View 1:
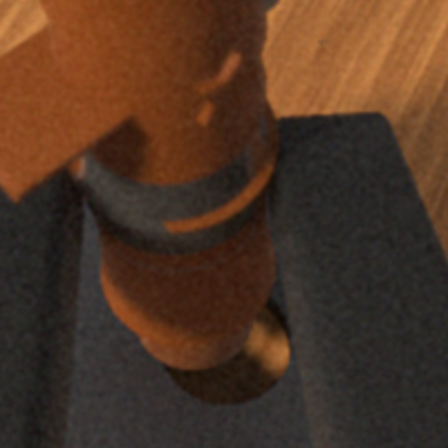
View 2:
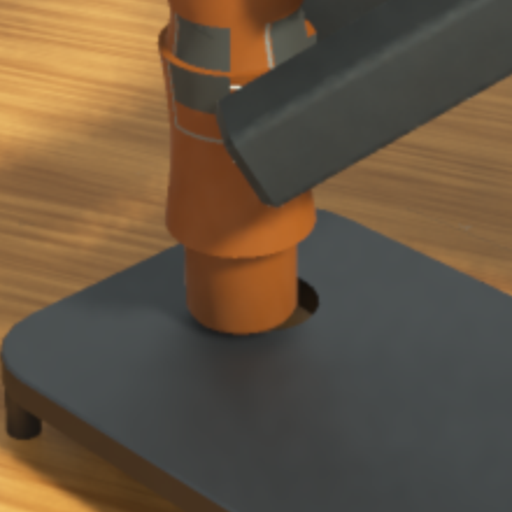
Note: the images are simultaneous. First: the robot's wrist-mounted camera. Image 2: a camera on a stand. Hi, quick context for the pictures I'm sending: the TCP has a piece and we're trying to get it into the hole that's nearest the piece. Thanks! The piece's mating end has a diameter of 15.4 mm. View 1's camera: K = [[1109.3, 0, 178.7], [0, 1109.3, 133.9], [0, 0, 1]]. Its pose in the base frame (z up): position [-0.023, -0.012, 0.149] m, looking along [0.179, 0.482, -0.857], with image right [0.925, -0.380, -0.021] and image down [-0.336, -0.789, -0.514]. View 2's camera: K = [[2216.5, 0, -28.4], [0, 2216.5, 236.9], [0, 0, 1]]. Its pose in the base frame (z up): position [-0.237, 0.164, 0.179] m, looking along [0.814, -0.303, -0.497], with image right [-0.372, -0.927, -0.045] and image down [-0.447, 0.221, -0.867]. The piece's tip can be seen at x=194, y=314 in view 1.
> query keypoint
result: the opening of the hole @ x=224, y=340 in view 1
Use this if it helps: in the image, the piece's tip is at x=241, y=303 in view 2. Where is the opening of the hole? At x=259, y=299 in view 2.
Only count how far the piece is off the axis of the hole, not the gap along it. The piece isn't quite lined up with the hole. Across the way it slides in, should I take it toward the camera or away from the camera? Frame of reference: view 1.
toward
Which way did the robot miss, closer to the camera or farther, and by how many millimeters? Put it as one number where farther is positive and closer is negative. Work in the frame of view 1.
+2.8 mm
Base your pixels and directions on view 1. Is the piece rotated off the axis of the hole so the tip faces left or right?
right
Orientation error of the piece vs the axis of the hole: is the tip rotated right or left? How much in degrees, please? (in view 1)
right, 2 deg
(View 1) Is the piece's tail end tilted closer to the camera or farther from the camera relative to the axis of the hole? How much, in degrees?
farther, 2 deg
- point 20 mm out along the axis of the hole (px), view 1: x=227, y=277
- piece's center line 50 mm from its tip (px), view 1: x=165, y=86
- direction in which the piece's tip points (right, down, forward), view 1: [0.06, 0.54, 0.84]
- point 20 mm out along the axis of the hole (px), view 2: x=261, y=174
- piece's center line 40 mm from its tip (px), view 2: x=236, y=49
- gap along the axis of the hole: 1.8 mm
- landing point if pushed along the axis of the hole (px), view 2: x=241, y=314
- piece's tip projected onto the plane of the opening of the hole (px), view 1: x=194, y=319
